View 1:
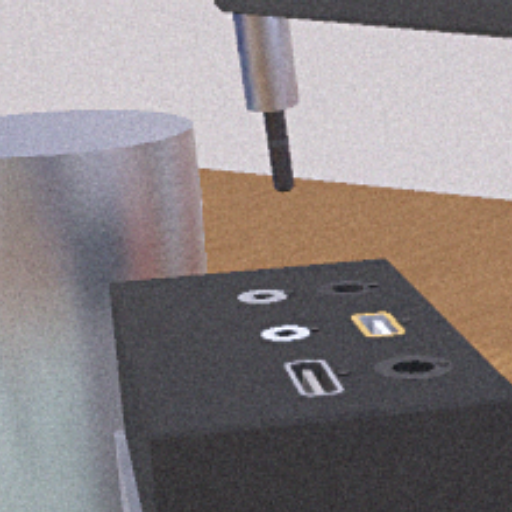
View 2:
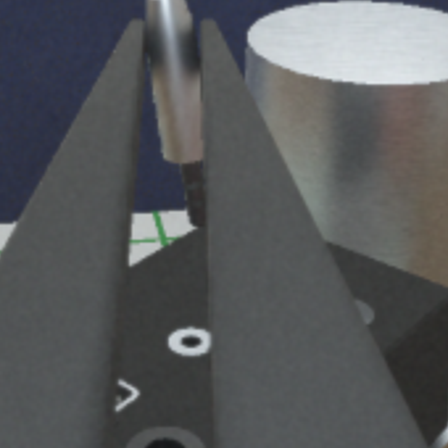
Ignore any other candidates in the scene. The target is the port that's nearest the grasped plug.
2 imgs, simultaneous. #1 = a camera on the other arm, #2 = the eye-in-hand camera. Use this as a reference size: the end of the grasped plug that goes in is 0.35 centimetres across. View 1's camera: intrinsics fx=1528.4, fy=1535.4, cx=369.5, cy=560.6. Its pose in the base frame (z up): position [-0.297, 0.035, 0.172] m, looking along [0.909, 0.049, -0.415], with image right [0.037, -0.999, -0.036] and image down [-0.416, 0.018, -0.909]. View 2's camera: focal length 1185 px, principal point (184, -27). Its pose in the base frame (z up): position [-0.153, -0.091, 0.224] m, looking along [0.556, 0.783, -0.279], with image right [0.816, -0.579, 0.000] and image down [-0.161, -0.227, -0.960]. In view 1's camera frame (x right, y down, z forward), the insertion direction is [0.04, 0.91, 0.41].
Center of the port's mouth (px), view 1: (285, 333)
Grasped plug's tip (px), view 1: (284, 189)
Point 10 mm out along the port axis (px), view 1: (282, 275)
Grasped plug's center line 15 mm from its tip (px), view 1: (271, 98)
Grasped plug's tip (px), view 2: (199, 223)
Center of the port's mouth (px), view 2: (191, 341)
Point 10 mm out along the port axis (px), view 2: (191, 293)
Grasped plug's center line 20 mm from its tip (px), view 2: (183, 119)
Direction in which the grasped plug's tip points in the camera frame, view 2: [0.14, 0.95, 0.29]
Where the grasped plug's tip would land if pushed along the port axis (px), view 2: (198, 343)
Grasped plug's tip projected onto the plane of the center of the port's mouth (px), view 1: (293, 331)
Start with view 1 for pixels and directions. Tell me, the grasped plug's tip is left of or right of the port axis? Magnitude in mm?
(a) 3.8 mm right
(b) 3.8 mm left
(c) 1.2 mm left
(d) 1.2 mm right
d
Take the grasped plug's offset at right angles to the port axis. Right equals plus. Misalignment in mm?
1.2 mm
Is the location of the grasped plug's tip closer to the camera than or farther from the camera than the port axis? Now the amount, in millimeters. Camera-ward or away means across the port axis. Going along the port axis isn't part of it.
0.7 mm farther
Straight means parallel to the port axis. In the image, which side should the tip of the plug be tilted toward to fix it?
Left
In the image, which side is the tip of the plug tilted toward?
Right
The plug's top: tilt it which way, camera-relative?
Away from the camera.
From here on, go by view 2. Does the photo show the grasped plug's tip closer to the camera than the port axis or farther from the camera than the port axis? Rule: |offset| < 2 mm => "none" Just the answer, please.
none
